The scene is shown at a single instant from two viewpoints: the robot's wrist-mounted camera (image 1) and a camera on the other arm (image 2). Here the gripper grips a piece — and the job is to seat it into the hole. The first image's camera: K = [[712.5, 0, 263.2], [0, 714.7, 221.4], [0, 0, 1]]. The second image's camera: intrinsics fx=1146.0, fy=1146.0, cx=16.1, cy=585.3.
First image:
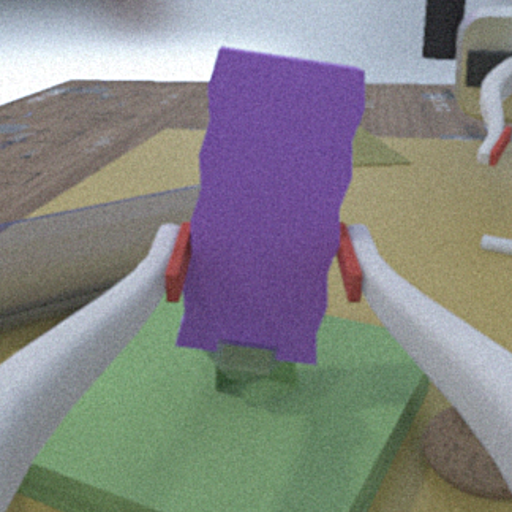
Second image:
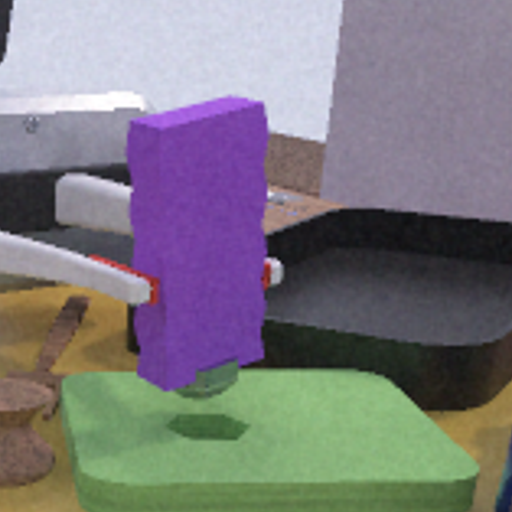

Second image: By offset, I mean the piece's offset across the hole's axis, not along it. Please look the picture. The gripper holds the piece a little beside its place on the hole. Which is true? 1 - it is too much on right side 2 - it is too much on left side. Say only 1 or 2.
2
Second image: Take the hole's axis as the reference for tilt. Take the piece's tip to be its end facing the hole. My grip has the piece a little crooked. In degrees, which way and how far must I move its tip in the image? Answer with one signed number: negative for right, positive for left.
5°
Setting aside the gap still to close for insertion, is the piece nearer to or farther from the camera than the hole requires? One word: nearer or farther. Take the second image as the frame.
farther
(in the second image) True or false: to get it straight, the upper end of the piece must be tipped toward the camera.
False
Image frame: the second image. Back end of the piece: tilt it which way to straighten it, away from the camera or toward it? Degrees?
Away from the camera, 8°
